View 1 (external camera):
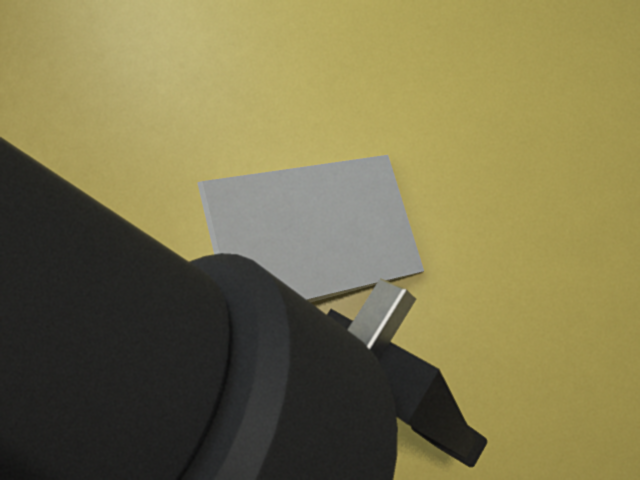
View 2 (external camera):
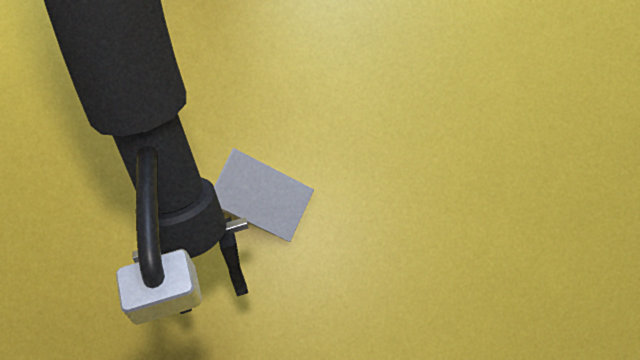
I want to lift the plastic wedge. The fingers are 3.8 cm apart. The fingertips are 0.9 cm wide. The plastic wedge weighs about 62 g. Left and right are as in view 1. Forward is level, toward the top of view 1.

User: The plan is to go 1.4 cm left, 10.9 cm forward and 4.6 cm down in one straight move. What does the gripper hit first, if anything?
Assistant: The plastic wedge
